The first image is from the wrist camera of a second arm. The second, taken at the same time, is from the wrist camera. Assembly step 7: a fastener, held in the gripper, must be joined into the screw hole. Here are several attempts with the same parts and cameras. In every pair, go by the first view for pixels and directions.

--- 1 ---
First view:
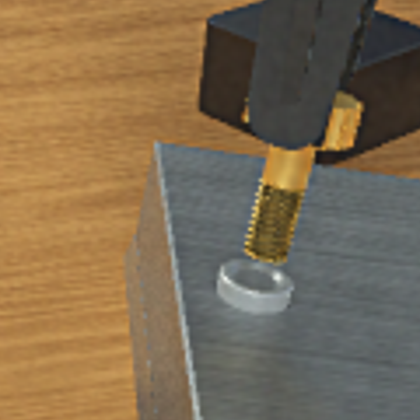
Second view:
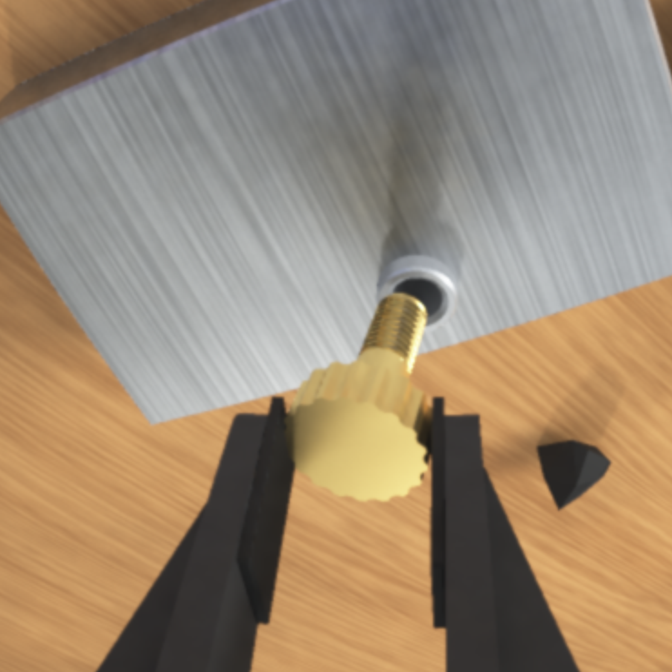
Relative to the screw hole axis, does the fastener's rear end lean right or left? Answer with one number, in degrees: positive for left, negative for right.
-1
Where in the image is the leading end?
(265, 255)
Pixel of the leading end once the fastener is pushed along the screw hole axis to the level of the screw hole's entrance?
(261, 271)
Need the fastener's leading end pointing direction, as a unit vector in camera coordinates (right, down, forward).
[-0.21, 0.95, 0.23]

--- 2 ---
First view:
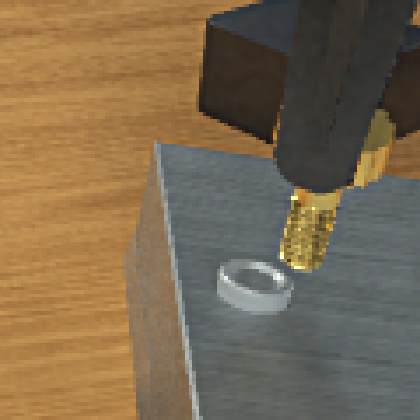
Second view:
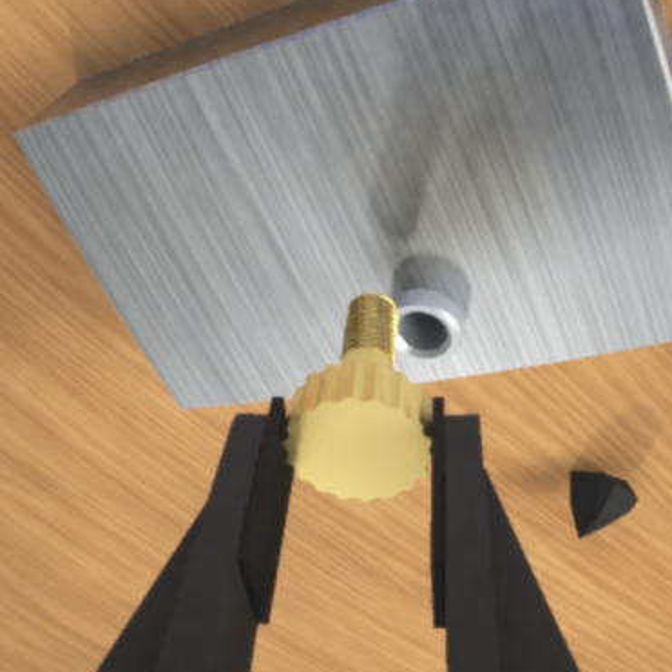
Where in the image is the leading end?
(300, 257)
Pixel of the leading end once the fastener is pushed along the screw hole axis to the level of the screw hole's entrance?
(297, 270)
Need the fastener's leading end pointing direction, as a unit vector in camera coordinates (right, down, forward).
[-0.10, 0.82, 0.56]

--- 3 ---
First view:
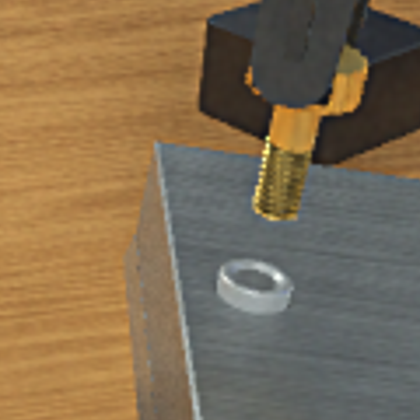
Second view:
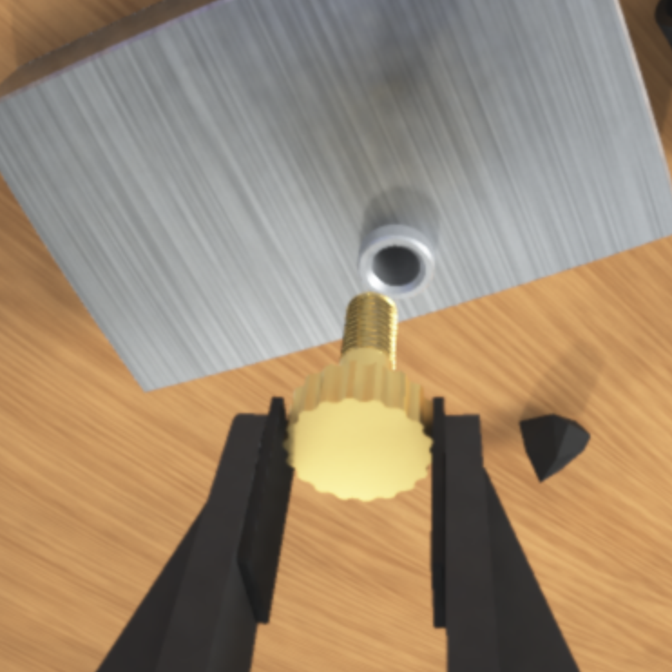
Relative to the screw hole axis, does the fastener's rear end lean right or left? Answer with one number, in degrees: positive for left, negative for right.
0
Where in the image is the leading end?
(274, 211)
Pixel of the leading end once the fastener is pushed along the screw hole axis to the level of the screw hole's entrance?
(261, 268)
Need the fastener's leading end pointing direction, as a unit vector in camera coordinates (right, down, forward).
[-0.14, 0.91, 0.39]

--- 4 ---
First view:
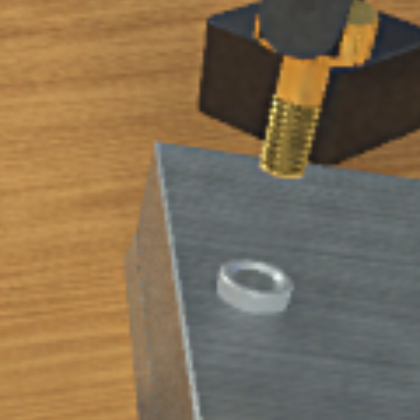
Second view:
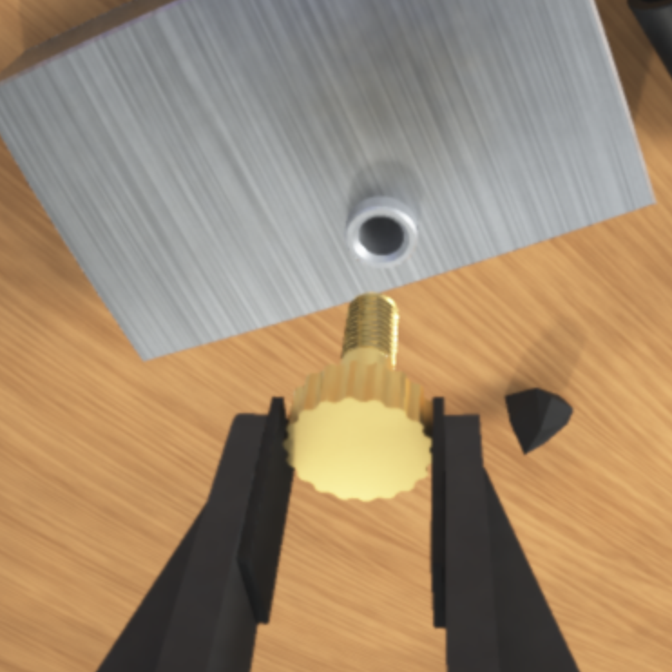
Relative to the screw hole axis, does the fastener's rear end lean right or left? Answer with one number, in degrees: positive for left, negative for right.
0
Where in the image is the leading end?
(281, 168)
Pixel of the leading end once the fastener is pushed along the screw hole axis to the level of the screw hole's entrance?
(256, 276)
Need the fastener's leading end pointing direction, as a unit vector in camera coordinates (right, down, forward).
[-0.15, 0.91, 0.38]
